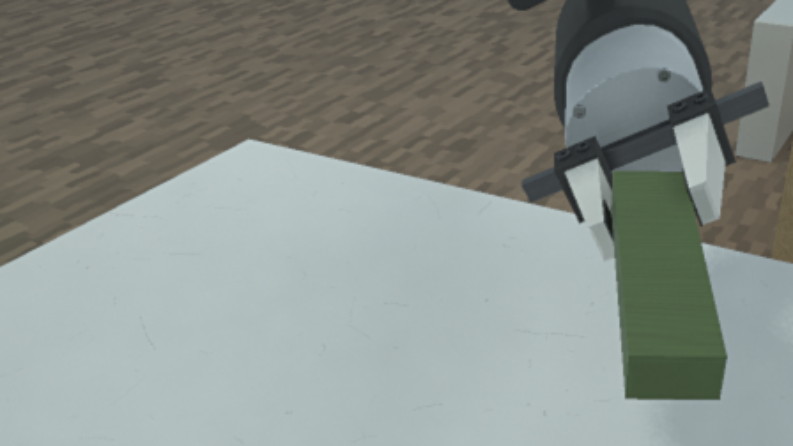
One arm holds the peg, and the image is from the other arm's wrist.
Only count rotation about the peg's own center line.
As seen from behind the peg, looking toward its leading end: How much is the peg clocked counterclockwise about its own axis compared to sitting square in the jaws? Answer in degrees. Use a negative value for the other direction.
24

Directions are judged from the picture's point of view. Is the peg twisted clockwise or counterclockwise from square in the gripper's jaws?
clockwise
